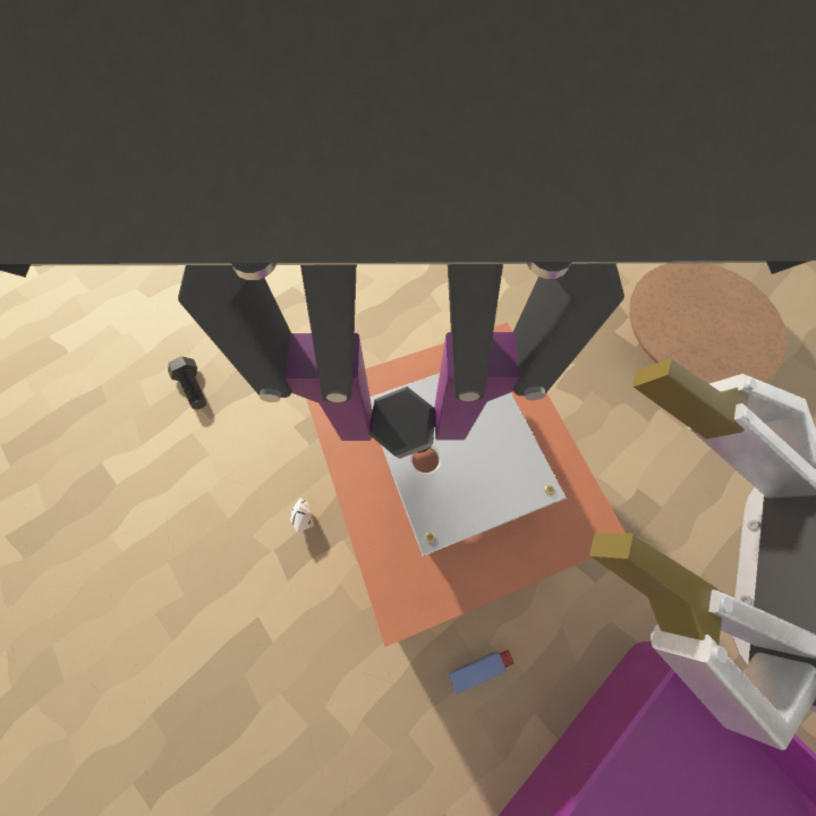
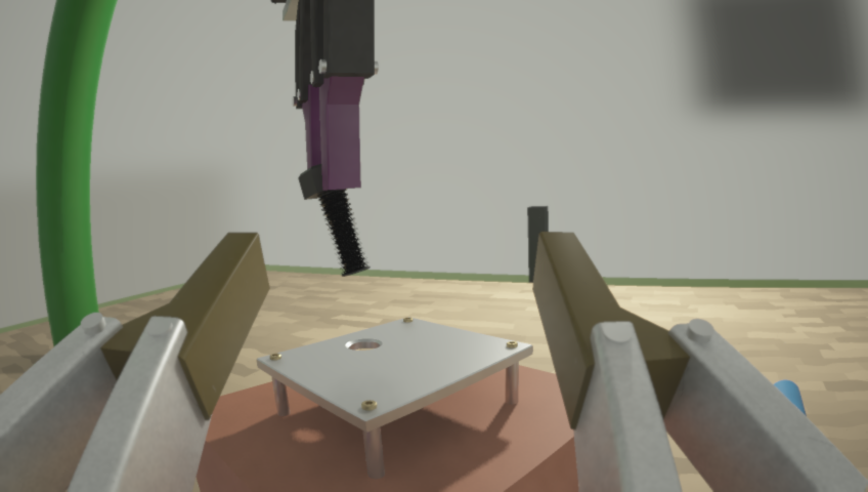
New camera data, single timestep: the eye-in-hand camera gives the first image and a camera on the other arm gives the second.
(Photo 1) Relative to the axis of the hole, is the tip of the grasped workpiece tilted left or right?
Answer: right
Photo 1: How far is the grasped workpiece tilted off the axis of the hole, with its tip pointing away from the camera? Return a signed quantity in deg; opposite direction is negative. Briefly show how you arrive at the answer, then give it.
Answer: Tip at [419, 438]
30 mm back along its center line: [406, 426]
If it were straight, that would be at [422, 407]
The difference has a component of 19.0 px toward the camera
At about 2.85 px/mm, that's 19.0 / 2.85 = 6.7 mm
Its upper end leans asin(6.7 / 30) = 13° that way, so its tip points away from the camera
Final answer: 13
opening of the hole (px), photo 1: [425, 458]
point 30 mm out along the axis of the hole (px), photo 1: [429, 436]
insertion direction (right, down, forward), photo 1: [-0.01, 0.40, 0.92]
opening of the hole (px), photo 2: [364, 344]
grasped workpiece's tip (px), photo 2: [356, 272]
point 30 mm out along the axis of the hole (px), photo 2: [358, 266]
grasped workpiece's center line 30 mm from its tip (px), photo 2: [332, 196]
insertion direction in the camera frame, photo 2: [0.04, 0.99, 0.12]
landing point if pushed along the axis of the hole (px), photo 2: [361, 341]
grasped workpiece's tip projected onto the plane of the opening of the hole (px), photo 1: [417, 458]
